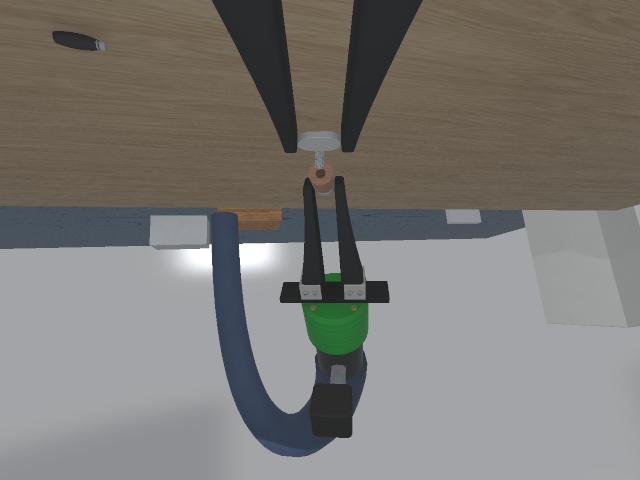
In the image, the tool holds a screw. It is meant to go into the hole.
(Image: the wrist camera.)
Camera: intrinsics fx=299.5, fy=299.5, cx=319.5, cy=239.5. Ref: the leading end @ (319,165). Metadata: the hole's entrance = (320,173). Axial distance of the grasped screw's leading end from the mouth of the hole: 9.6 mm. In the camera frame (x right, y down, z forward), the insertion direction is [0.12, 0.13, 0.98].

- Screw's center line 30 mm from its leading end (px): (319,141)
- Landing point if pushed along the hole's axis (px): (321,171)
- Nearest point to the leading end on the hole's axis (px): (318,167)
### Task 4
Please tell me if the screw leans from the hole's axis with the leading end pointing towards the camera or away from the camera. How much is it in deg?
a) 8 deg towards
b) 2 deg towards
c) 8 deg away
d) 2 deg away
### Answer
d
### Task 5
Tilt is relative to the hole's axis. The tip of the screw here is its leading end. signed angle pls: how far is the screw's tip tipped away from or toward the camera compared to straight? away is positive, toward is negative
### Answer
+2°
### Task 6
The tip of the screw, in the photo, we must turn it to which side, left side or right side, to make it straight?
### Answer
right
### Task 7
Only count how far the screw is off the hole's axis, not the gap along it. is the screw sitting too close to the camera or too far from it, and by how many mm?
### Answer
too far from the camera, 1 mm
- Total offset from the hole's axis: 1 mm
